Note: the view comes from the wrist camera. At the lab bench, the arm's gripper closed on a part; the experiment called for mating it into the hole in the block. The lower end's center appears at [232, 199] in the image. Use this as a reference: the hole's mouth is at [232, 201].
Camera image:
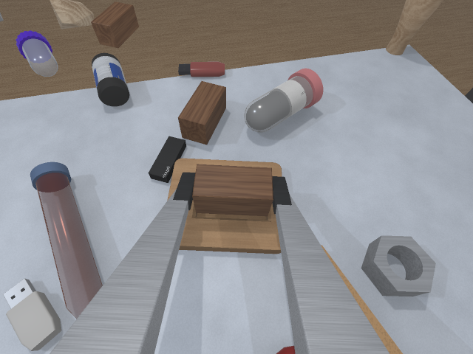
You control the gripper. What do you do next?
Shift the part 0.1 cm to the far side. Then slide it straight in.
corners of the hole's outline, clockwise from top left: [199, 184], [267, 187], [268, 218], [195, 215]
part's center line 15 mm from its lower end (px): [233, 188]
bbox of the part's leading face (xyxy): [196, 184, 266, 216]
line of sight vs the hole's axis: 27 degrees
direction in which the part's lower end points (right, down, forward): [-0.04, 0.54, 0.84]
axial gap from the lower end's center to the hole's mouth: 0.3 cm
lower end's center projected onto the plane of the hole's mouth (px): [232, 201]
